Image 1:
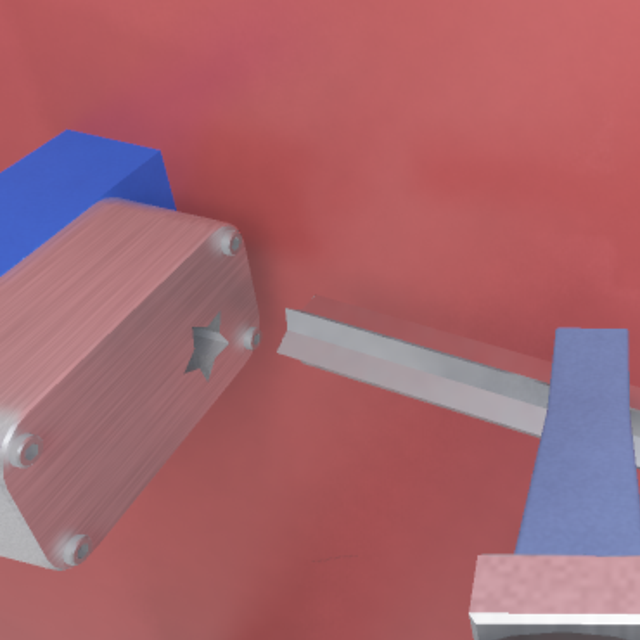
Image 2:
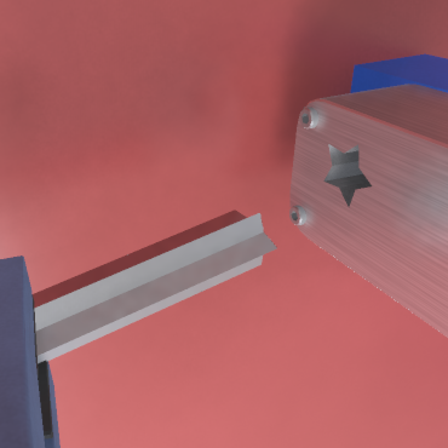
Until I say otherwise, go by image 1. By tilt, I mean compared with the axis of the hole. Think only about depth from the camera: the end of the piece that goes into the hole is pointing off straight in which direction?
Away from the camera

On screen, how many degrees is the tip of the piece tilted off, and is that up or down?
3°, up

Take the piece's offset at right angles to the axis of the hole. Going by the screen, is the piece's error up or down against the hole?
The error is up on the screen.

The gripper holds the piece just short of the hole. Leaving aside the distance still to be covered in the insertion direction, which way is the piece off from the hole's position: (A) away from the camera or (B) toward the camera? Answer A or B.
B

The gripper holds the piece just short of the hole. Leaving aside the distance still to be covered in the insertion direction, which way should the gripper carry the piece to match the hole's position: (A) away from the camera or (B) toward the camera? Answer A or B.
A

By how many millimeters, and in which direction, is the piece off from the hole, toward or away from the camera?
8.9 mm toward the camera
